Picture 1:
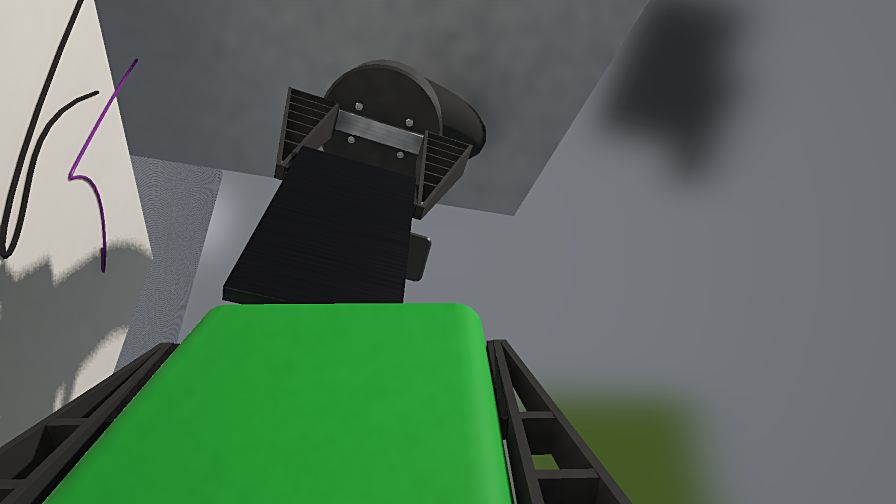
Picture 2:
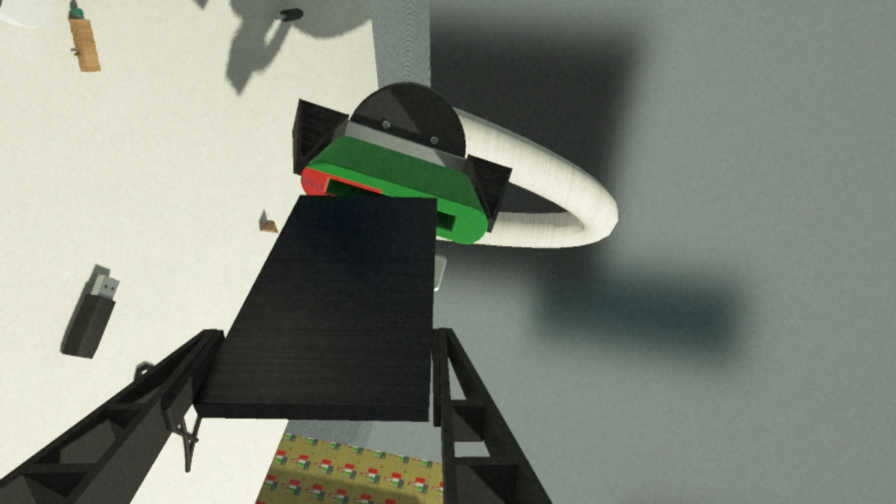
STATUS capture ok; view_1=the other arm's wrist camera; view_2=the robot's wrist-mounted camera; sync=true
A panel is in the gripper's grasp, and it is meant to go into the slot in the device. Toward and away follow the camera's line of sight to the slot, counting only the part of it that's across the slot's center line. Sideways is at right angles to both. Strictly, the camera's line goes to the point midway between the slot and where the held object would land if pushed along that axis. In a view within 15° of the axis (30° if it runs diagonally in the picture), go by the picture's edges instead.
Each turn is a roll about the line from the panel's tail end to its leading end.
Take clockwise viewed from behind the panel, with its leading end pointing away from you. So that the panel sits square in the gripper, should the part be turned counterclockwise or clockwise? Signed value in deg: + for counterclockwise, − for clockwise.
-0.2

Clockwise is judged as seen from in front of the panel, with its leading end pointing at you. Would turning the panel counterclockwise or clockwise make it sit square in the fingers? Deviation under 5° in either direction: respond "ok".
ok

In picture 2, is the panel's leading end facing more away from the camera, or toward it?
Away

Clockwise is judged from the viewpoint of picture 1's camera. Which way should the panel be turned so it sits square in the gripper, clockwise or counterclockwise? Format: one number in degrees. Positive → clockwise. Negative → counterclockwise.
-0.2

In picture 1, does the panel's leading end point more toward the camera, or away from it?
Toward
